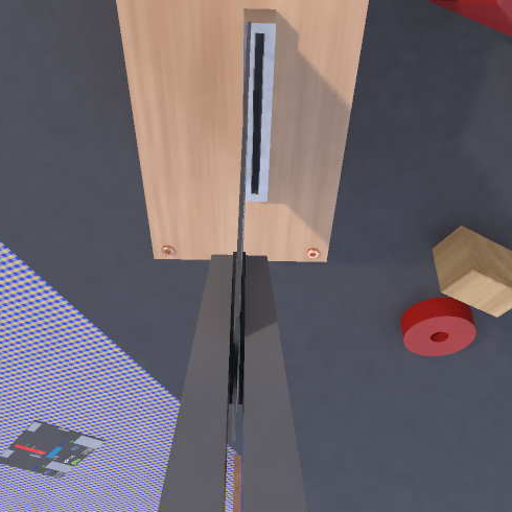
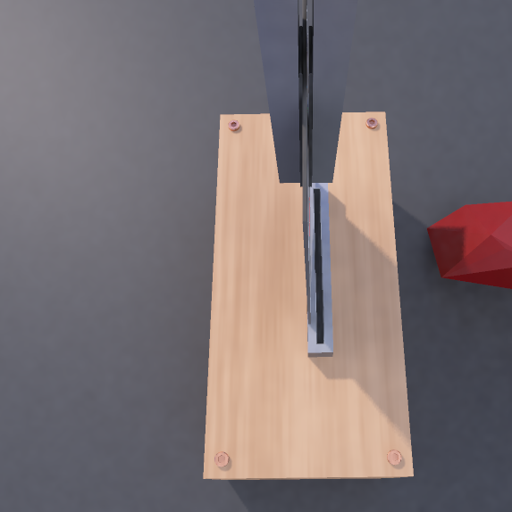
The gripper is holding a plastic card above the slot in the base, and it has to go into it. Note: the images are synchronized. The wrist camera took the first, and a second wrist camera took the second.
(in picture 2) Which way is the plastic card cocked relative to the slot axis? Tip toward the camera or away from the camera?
Away
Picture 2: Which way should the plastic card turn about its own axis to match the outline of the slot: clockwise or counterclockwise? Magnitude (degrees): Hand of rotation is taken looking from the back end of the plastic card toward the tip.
1° counterclockwise
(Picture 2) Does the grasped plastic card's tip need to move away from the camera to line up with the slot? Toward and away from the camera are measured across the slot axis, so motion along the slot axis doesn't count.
No
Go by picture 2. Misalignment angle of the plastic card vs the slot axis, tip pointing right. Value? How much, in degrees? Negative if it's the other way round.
1
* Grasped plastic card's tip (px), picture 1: (246, 109)
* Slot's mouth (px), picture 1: (257, 123)
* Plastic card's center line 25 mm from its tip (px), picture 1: (244, 174)
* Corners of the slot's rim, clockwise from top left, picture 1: (255, 35), (263, 35), (258, 194), (251, 193)
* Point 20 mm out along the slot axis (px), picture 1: (256, 171)
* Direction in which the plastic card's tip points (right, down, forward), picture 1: [0.02, -0.82, 0.57]
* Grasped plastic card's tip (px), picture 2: (309, 244)
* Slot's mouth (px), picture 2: (318, 261)
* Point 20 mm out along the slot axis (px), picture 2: (319, 238)
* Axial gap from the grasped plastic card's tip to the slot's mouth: 1 mm
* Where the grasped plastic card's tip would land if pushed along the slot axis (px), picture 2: (309, 246)
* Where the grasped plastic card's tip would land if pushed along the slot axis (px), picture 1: (246, 107)
